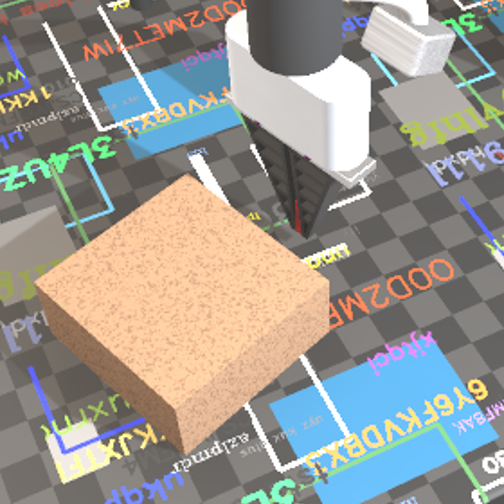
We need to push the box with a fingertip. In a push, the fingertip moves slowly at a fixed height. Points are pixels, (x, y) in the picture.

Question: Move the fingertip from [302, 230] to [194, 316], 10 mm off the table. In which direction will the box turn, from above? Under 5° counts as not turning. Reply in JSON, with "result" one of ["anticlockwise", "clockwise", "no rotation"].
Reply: {"result": "no rotation"}

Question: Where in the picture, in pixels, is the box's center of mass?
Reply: [186, 307]

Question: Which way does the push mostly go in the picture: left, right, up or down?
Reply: left
